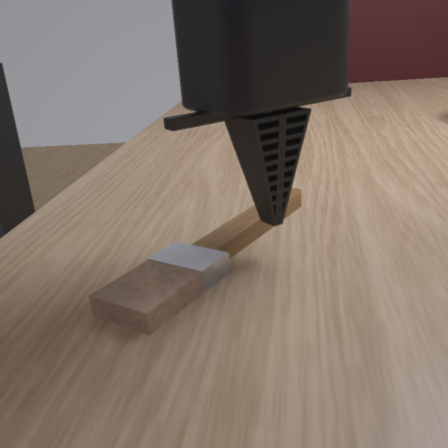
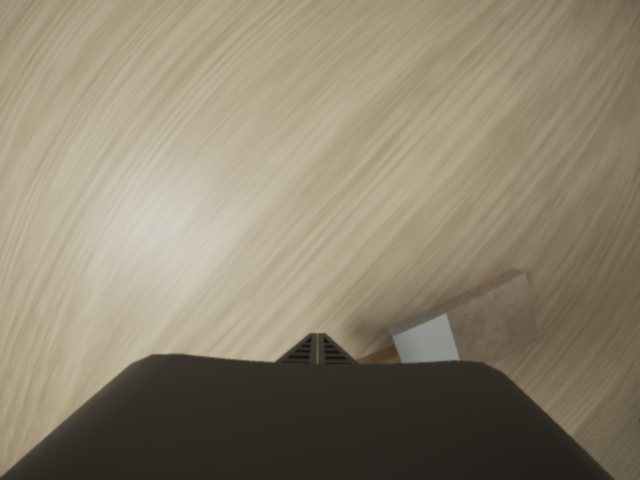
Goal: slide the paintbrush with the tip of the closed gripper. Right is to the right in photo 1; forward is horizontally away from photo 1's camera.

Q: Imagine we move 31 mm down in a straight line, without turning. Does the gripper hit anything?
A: Yes.
